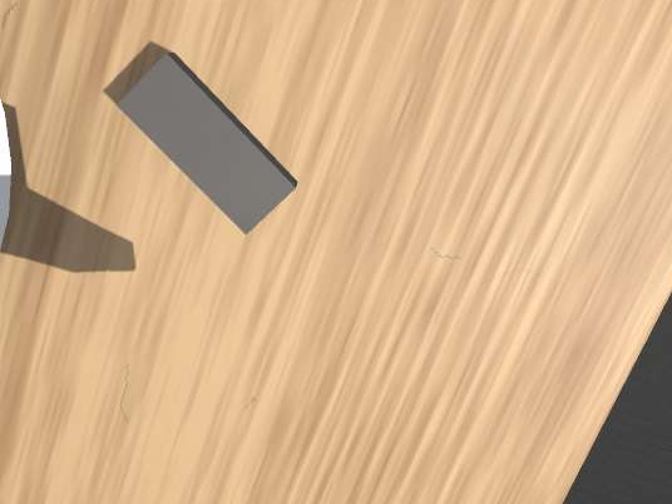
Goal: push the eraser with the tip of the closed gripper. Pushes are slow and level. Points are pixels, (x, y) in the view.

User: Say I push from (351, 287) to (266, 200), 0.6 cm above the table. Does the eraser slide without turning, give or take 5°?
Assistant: Yes.
